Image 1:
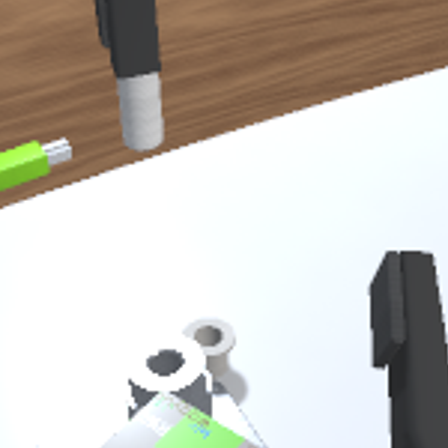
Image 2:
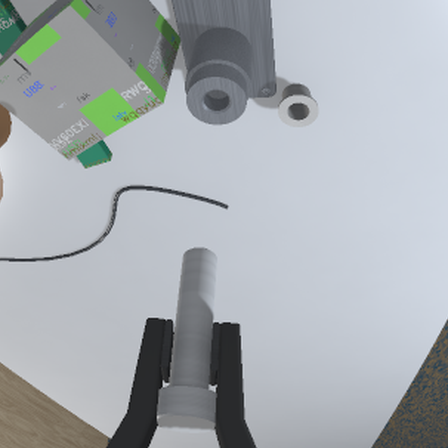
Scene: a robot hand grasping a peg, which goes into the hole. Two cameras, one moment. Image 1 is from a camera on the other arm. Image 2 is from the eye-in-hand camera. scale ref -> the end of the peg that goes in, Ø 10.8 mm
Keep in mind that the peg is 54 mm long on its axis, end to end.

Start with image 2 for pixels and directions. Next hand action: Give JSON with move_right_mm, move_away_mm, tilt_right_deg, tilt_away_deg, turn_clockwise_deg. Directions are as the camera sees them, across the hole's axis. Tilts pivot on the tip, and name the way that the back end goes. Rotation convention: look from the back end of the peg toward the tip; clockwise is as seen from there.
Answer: {"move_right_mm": 0.2, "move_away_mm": -0.1, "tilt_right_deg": 0, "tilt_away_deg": 0, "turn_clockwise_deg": 0}
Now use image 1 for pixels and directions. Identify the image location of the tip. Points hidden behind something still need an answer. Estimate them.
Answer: (143, 142)
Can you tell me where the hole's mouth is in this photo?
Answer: (165, 361)
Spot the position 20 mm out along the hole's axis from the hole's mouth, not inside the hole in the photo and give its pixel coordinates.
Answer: (160, 318)
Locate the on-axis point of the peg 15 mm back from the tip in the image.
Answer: (139, 94)
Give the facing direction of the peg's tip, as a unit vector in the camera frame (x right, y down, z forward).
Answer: [0.04, 0.73, 0.68]
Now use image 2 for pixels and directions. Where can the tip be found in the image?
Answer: (200, 256)
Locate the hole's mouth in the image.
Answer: (216, 101)
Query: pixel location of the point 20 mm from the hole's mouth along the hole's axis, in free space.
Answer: (213, 128)
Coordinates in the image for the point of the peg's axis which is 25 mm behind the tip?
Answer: (193, 326)
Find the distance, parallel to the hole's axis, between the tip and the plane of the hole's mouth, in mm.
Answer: 86 mm
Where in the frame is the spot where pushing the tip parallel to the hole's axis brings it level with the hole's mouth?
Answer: (216, 101)
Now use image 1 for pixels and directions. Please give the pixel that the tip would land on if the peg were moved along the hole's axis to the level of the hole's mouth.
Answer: (165, 362)
